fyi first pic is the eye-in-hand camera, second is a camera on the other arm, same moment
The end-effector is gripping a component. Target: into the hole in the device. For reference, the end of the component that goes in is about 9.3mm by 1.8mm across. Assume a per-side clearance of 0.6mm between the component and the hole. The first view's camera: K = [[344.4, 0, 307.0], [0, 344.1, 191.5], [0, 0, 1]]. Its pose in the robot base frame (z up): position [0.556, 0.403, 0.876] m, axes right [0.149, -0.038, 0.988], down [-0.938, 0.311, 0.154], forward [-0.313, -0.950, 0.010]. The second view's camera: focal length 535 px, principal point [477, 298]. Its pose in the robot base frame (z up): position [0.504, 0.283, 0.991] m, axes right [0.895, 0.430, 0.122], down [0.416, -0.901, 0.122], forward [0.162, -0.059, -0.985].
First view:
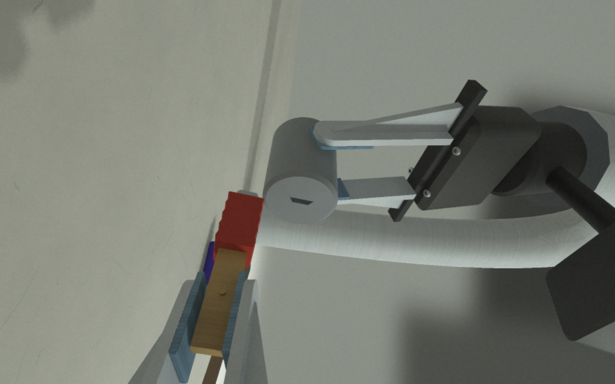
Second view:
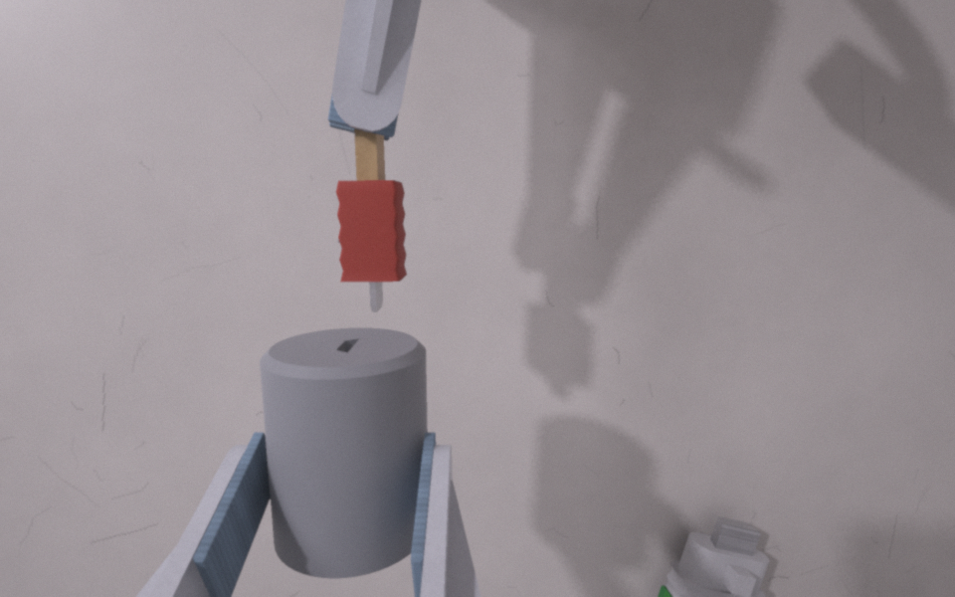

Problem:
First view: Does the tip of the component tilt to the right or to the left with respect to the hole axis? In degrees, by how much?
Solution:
right, 1°
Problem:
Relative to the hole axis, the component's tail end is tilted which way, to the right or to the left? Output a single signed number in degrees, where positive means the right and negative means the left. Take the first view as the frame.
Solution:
-1
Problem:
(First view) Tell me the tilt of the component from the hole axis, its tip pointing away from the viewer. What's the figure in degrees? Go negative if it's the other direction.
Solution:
0
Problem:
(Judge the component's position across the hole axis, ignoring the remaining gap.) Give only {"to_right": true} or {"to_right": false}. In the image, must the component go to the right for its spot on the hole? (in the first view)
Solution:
{"to_right": true}
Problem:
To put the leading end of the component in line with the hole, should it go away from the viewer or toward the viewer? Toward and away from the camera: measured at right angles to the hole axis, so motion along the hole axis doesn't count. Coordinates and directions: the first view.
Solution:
away
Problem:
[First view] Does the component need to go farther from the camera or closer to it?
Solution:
Farther from the camera, by 3.7 mm.
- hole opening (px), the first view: [300, 201]
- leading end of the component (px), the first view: [248, 192]
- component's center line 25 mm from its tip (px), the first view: [236, 238]
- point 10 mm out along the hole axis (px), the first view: [299, 217]
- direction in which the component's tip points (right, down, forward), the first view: [0.06, -0.70, 0.71]
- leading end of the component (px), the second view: [376, 309]
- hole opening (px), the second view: [347, 345]
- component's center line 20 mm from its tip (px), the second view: [373, 232]
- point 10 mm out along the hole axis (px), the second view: [345, 299]
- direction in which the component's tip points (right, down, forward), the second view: [0.01, 0.99, 0.17]
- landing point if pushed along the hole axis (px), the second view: [377, 320]
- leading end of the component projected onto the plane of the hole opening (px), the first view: [249, 187]
